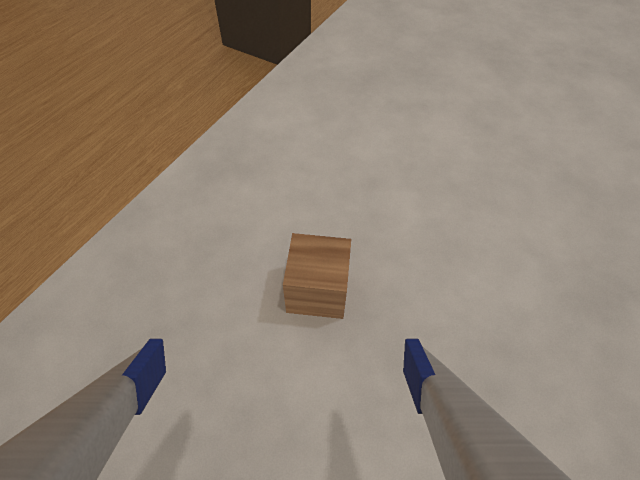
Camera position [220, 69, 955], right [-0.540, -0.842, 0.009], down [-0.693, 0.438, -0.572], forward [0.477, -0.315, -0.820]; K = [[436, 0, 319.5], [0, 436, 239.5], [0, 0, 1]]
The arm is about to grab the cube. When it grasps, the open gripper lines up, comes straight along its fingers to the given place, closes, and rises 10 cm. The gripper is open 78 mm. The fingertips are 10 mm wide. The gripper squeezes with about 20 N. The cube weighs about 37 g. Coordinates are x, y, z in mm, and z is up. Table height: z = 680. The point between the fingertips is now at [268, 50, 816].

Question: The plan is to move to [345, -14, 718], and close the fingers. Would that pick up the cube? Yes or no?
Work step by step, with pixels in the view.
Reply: Open fingertips: [259, 258] and [380, 258]
Their height above the table: 38 mm
Way in: clear.
The fingers overlap it by 8 mm from their tips.
Width at the pads: 40 mm
Once gripped, the pads press on it about 10° from head-on.
Weight: about 37 g
Center of mass: [318, 276]
The pads can hold that.
Answer: Yes
